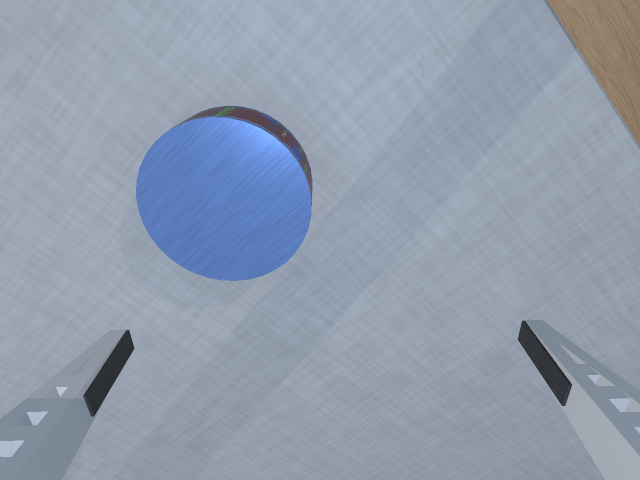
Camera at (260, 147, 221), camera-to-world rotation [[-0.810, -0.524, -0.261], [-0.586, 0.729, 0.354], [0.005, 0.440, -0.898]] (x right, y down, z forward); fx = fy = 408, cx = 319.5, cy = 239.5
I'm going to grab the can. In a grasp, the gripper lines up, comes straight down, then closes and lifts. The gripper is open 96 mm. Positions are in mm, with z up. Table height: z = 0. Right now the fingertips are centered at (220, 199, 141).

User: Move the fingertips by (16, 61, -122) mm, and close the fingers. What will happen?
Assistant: It slips out as the fingers close.

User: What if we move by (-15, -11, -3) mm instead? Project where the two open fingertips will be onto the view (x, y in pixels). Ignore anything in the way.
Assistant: (209, 328) and (587, 319)

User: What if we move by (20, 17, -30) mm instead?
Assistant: (90, 282) and (392, 274)
